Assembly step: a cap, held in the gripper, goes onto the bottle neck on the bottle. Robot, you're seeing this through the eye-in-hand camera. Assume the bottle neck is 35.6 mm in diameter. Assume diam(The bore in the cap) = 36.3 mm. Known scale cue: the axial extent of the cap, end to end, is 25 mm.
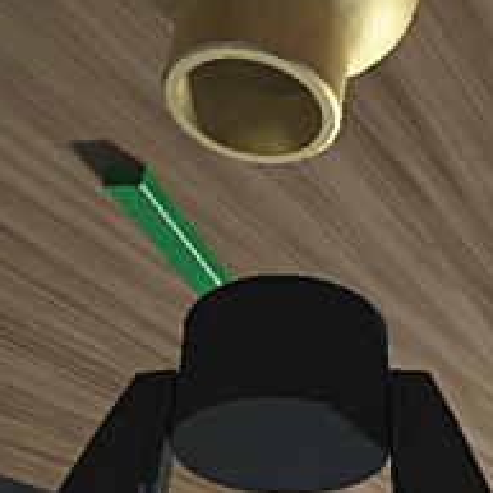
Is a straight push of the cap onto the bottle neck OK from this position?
Not yet. Swing the cap's rear end 5° to the left and 11° away from the viewer, pivoting on its leading end. Move the cap 15 mm to the left and 10 mm toward the viewer. Then push it straight on.
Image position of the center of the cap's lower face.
[286, 336]
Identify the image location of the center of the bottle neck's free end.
[250, 111]
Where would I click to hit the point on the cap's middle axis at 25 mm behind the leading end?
[281, 450]
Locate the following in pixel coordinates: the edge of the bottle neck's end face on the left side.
[164, 91]
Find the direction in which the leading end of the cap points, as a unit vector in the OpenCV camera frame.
[0.00, -0.88, 0.48]
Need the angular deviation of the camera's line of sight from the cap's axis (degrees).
56°
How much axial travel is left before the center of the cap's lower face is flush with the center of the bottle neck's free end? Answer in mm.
42 mm
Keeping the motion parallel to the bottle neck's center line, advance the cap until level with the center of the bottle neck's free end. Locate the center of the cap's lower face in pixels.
[315, 156]
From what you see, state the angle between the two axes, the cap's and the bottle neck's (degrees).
12°
